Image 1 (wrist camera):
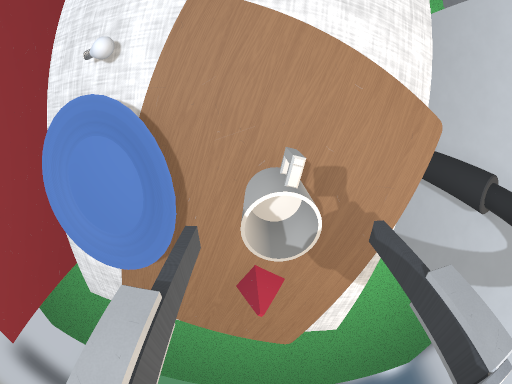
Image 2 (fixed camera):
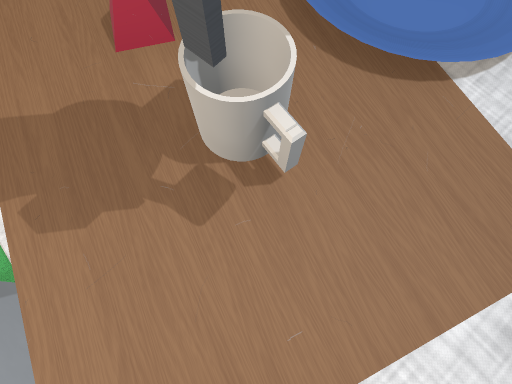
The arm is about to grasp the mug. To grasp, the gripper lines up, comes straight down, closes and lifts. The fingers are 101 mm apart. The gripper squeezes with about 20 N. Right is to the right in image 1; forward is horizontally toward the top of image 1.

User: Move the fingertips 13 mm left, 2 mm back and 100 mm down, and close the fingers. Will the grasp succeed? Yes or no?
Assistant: Yes

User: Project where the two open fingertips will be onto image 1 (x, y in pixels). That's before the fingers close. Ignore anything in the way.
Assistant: (211, 181) and (311, 180)

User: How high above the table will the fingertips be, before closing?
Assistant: 37 mm
